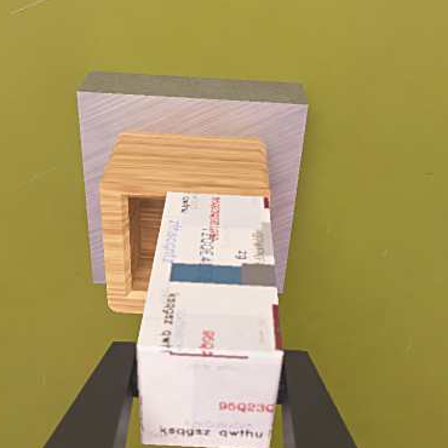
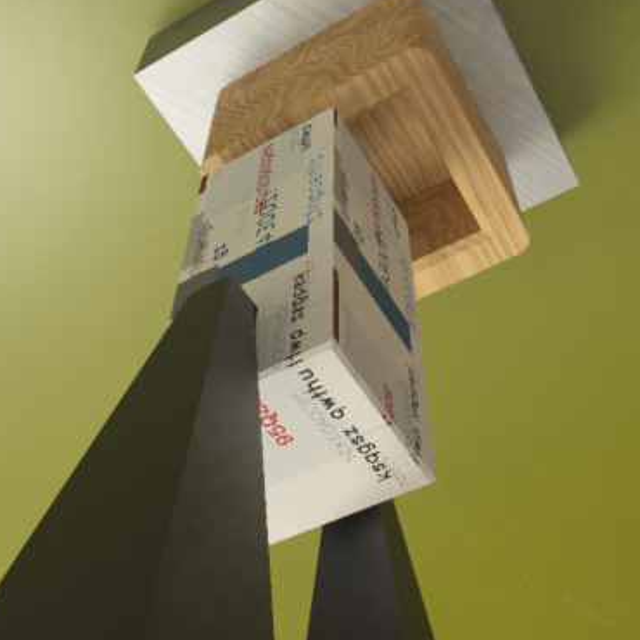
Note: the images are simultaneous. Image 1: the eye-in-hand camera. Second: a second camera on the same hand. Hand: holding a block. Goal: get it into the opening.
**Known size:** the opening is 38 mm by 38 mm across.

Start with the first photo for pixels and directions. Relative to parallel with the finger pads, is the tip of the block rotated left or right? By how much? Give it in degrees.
0°

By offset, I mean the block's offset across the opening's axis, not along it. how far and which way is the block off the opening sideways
10.3 mm right

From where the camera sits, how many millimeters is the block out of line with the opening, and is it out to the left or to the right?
10.3 mm, to the right

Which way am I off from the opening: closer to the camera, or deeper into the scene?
Closer to the camera.

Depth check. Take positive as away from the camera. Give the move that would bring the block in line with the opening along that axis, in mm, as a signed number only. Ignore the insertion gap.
+9.7

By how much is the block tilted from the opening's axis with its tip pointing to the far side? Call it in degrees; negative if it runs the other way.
0
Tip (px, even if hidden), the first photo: x=215, y=237
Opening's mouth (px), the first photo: x=183, y=252
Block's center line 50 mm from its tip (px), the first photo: x=210, y=331
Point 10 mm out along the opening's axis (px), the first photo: x=181, y=268
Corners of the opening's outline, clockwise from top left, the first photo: x=126, y=199, x=242, y=206, x=235, y=299, x=131, y=294
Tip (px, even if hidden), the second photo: x=306, y=199
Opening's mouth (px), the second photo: x=367, y=207
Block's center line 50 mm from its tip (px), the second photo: x=299, y=345
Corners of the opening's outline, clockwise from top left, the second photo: x=248, y=179, x=404, y=97, x=483, y=234, x=335, y=302
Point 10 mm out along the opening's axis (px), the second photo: x=369, y=231
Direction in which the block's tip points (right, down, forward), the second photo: [0.02, -0.60, 0.80]
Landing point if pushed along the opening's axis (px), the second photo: x=306, y=189
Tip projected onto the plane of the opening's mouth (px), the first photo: x=216, y=230
